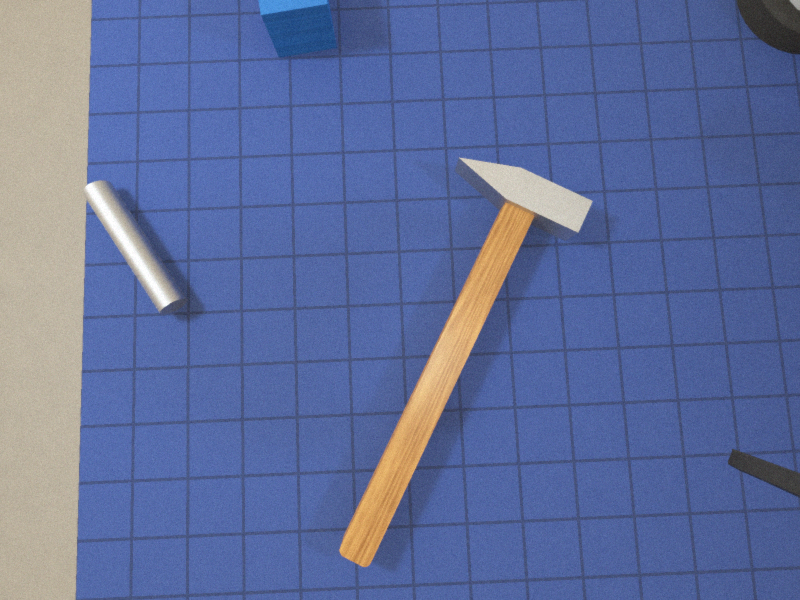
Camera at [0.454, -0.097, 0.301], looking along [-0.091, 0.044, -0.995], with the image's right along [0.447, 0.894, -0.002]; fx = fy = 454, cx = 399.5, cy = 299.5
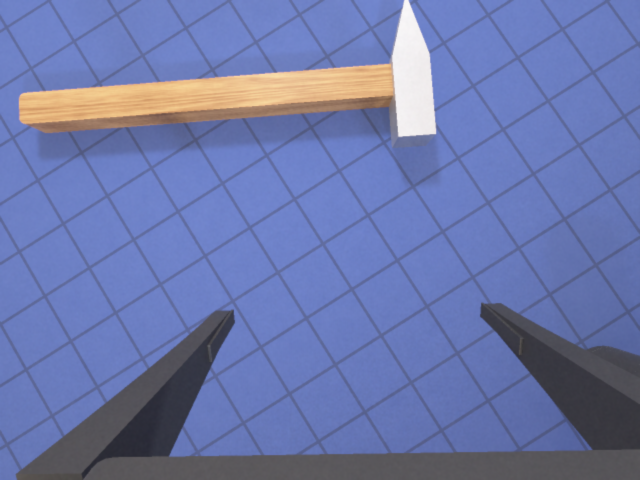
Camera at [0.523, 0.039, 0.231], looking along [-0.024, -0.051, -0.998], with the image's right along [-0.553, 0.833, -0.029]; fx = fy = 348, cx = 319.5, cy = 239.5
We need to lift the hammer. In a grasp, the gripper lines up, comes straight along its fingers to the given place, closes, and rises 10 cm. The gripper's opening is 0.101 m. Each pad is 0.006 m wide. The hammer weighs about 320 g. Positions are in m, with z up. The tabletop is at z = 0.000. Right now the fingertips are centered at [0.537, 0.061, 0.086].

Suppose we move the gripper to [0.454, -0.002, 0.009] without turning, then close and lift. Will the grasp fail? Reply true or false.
true

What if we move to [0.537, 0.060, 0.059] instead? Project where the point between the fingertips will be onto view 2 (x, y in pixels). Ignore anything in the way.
[350, 303]

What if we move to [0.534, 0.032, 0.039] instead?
[308, 266]
